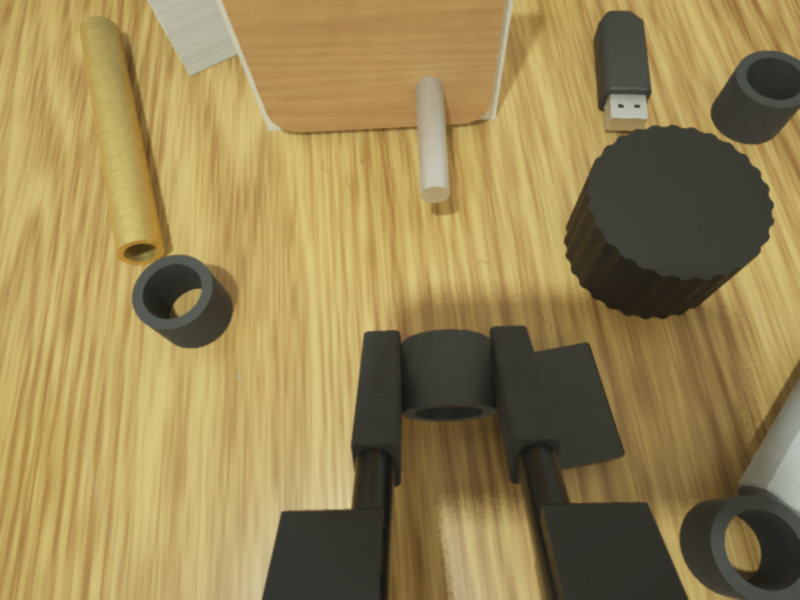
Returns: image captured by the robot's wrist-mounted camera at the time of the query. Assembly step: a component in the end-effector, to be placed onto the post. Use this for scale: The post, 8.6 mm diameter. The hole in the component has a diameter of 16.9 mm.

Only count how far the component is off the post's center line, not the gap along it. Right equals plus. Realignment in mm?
-0.7 mm
